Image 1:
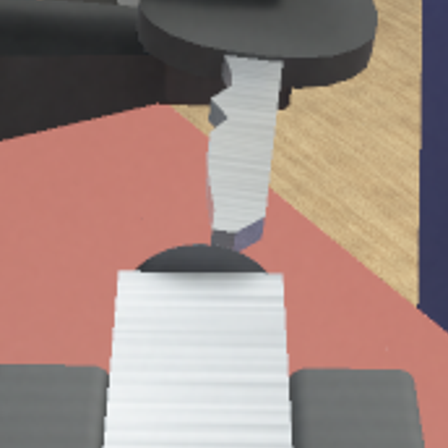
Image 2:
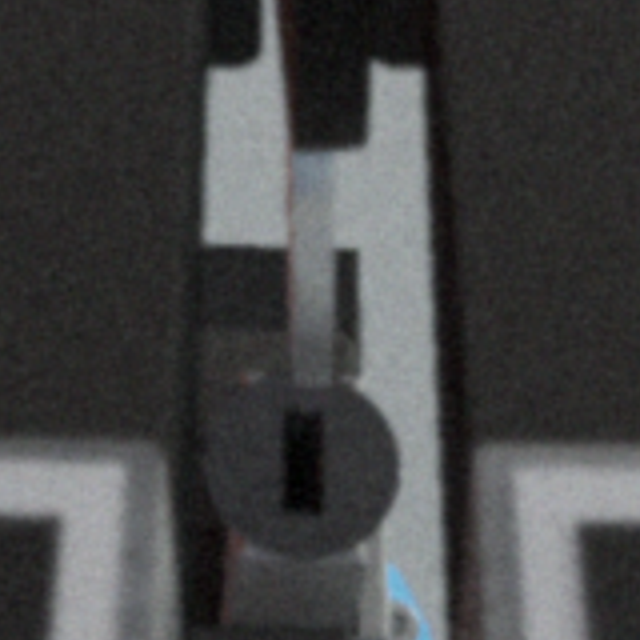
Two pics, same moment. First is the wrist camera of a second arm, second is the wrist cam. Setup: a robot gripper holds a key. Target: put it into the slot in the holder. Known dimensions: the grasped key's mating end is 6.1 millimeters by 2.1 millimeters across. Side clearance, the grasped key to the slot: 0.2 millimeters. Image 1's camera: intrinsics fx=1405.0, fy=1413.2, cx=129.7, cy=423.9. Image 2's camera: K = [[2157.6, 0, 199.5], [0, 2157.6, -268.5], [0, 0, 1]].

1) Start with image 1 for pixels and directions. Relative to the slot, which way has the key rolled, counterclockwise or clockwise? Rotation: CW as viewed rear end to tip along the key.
Counterclockwise

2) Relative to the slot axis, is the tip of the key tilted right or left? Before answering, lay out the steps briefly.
Tip at [222, 242]
30 mm back along its center line: [248, 75]
If it were straight, that would be at [221, 56]
The difference has a component of 26.7 px right
At about 10.6 px/mm, that's 26.7 / 10.6 = 2.5 mm
Its rear end leans asin(2.5 / 30) = 5° that way, so its tip points left
Answer: Left

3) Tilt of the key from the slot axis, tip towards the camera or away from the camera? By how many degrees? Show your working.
Tip at [222, 242]
30 mm back along its center line: [248, 75]
If it were straight, that would be at [221, 56]
The difference has a component of 18.7 px away from the camera
At about 9.65 px/mm, that's 18.7 / 9.65 = 1.9 mm
Its rear end leans asin(1.9 / 30) = 4° that way, so its tip points towards the camera
Answer: 4° towards

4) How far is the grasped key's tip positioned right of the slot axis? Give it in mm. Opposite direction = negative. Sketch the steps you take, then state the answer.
Tip at [222, 242], slot at [199, 311]
Gap along the axis ≈ 8.7 mm
Pushed straight in, it lands at [222, 311]
Its miss has a component of 22.8 px right
Scale that way ≈ 13.52 px/mm
Offset = 22.8 / 13.52 = 1.7 mm
Answer: 1.7
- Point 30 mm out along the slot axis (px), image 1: [203, 104]
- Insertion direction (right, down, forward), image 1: [-0.05, 0.68, -0.73]
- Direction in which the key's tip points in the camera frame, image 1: [-0.13, 0.62, -0.77]
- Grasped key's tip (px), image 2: [312, 373]
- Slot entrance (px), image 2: [302, 462]
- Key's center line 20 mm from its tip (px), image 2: [310, 172]
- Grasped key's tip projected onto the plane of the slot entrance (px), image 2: [303, 436]

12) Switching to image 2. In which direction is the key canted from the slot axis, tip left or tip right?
Right

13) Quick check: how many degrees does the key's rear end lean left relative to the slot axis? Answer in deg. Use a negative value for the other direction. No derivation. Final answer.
4
